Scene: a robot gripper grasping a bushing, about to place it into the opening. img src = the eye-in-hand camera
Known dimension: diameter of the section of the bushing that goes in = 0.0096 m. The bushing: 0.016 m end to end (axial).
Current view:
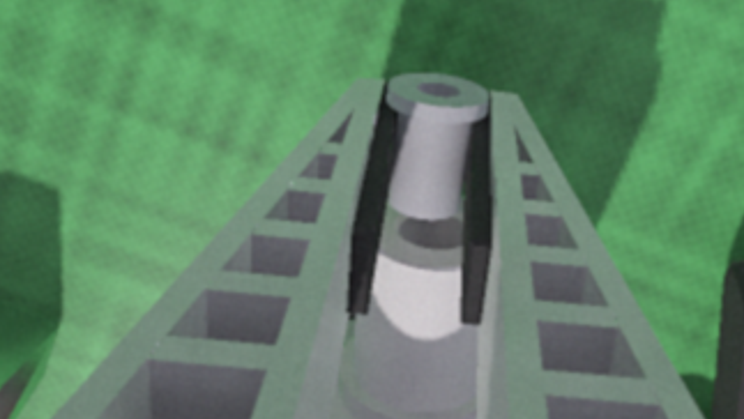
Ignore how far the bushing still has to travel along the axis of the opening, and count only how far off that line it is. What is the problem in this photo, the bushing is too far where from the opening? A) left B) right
A

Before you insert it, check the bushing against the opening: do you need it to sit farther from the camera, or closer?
Farther

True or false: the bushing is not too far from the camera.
True

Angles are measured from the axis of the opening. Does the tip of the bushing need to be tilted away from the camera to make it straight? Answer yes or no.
yes

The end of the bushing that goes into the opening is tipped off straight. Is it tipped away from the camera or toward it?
toward
